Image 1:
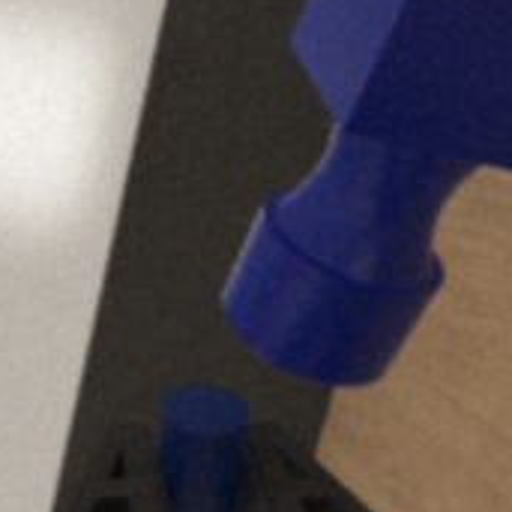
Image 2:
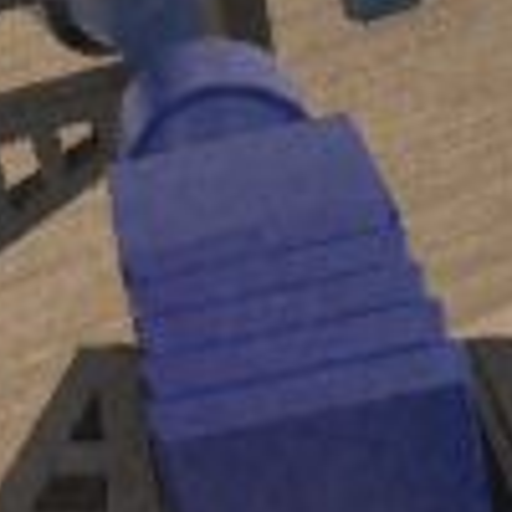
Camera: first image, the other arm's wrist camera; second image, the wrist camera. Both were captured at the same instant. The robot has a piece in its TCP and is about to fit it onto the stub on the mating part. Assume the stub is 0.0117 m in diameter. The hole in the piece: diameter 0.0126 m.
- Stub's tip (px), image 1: (205, 407)
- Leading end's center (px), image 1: (305, 327)
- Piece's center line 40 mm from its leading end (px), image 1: (463, 30)
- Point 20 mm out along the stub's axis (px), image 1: (220, 274)
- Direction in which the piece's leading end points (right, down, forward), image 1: [-0.23, 0.78, 0.58]
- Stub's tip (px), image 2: (156, 24)
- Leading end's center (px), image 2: (211, 127)
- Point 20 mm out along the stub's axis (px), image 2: (186, 39)
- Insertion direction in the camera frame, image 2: [-0.07, -0.17, 0.98]
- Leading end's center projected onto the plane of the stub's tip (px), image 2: (192, 114)
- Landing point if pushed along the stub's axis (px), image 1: (292, 400)
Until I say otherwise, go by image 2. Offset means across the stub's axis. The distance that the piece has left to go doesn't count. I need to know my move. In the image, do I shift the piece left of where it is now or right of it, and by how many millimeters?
Left of it, 4.8 mm
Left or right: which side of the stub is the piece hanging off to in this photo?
right
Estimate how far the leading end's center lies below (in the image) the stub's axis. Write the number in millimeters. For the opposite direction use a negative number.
+11.3
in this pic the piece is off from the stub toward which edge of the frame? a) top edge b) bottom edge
b
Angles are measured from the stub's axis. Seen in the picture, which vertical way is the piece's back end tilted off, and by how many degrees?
Down, 15°
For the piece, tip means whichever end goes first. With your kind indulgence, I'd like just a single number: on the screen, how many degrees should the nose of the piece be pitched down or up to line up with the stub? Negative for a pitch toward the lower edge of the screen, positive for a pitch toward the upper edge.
-15°
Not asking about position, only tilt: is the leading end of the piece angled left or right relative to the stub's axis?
Right
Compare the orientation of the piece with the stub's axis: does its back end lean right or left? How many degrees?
Left, 4°
